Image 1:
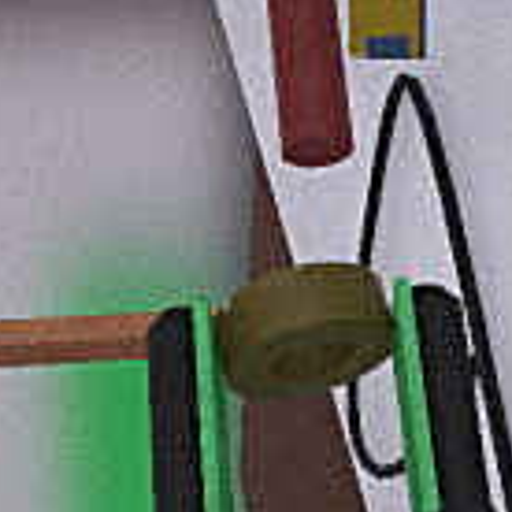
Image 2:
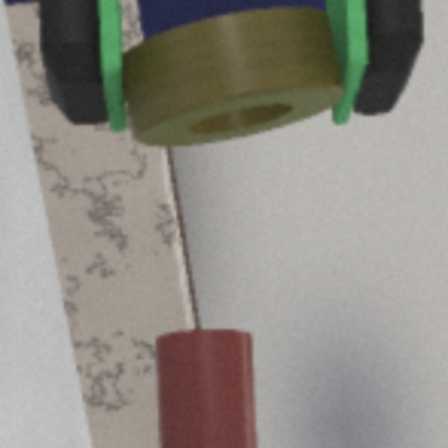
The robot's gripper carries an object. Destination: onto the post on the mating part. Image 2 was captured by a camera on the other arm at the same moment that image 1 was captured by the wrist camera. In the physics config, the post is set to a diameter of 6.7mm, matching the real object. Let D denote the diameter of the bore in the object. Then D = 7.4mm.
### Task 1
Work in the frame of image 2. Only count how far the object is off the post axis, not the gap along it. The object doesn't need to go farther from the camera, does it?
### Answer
Yes, it does.

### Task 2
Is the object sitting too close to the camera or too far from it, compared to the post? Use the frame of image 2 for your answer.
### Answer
Too close

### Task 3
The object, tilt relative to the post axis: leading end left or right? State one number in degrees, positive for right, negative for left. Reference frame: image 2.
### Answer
9.2

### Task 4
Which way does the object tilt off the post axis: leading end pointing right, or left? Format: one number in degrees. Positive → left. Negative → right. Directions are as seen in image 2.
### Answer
-9.2

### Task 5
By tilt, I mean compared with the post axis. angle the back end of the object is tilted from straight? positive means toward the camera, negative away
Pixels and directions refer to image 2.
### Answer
+6.2°

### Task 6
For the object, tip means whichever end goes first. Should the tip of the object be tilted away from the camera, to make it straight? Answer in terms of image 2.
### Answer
No

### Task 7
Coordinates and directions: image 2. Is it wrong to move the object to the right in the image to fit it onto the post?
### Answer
Yes
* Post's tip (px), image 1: [317, 151]
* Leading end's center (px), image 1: [296, 304]
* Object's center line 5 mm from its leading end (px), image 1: [311, 356]
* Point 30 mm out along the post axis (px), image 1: [352, 481]
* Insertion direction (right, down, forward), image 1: [-0.08, -0.92, 0.39]
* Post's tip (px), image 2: [203, 338]
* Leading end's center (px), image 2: [239, 119]
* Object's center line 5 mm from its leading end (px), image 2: [224, 48]
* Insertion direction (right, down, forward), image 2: [0.05, 0.99, -0.10]
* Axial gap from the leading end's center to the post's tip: 15 mm
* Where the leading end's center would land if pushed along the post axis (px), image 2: [250, 332]
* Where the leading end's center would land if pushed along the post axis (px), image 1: [282, 148]
